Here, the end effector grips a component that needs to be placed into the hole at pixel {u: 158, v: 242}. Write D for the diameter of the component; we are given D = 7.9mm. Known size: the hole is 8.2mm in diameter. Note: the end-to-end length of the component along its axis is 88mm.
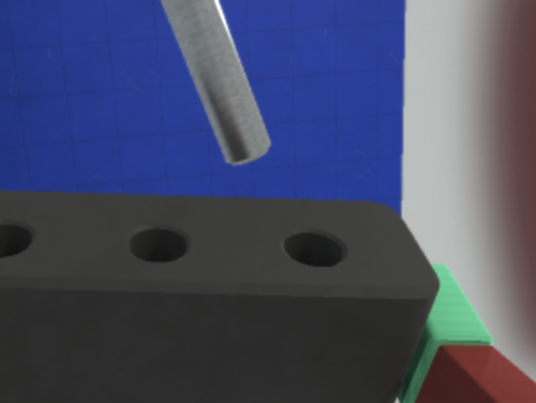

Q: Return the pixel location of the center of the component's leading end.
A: (249, 156)
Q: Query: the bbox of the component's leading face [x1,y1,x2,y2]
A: [232, 148, 268, 165]
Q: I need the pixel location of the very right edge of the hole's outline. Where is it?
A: (187, 244)
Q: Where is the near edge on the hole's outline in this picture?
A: (154, 260)
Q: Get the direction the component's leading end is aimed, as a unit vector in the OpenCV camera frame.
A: [0.40, 0.87, 0.29]
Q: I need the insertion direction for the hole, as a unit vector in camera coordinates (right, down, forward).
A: [-0.03, 0.82, 0.57]
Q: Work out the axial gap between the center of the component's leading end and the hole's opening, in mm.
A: 3.1
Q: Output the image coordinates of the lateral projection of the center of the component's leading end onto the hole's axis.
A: (158, 223)
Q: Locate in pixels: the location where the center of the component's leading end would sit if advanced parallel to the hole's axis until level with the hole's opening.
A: (247, 173)
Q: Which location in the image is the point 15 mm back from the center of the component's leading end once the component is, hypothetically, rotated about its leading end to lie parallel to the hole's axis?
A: (261, 67)
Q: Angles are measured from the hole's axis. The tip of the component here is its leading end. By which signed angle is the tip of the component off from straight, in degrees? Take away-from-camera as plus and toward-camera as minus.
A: -13.6°
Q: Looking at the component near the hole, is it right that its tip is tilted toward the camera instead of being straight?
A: Yes
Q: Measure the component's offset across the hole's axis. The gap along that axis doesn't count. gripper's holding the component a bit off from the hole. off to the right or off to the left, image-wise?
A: to the right
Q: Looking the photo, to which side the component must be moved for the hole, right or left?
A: Left
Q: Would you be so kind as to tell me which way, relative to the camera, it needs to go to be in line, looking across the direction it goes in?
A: Toward the camera
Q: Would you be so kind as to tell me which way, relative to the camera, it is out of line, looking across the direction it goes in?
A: Away from the camera
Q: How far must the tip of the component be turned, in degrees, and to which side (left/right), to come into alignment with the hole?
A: 26.5 degrees, left
